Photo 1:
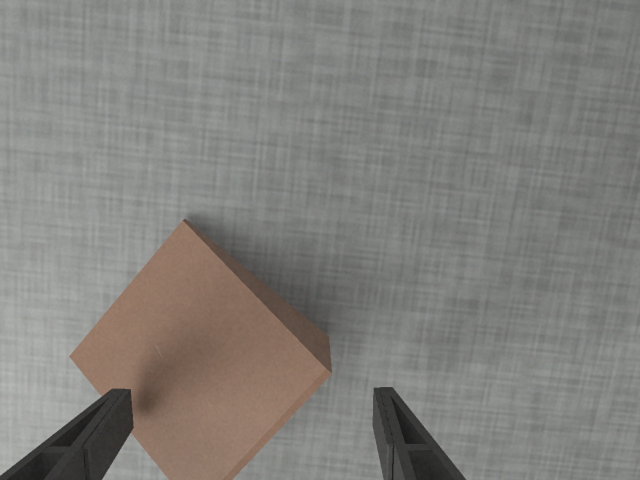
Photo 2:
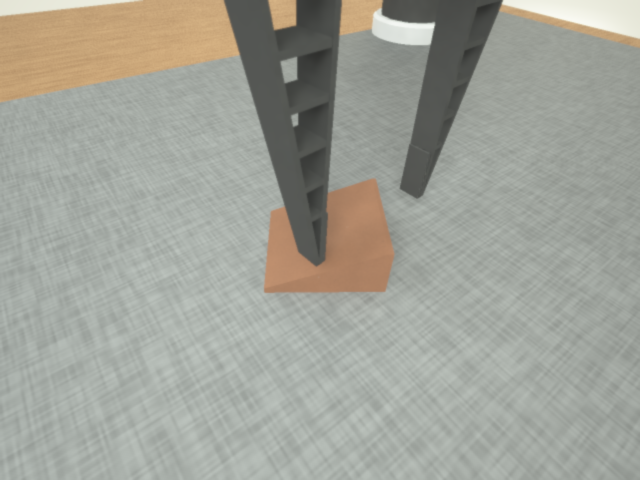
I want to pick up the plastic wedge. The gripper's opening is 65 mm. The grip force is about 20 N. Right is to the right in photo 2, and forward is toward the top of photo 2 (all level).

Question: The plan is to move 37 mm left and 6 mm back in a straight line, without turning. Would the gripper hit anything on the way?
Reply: Yes
